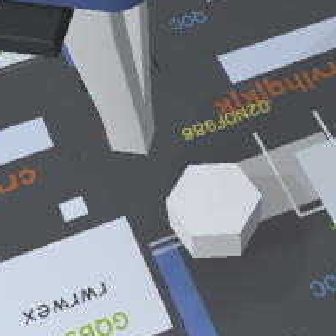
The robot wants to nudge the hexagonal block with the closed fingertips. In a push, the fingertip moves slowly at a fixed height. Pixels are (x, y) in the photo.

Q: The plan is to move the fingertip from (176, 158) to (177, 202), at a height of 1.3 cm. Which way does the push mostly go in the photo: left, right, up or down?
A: down

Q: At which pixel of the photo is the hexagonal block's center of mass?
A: (214, 210)

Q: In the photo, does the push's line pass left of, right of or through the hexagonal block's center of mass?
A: Left of it

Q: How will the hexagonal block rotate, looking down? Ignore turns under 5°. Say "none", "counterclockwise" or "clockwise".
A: counterclockwise
